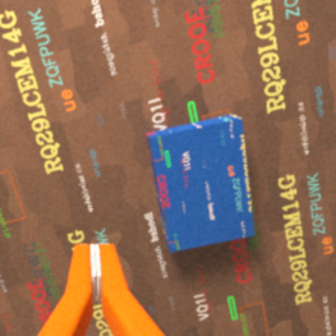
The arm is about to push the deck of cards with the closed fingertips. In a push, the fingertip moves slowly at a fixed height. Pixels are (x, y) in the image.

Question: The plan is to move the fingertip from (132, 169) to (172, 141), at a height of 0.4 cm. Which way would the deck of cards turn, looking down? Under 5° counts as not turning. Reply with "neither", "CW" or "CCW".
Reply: CW
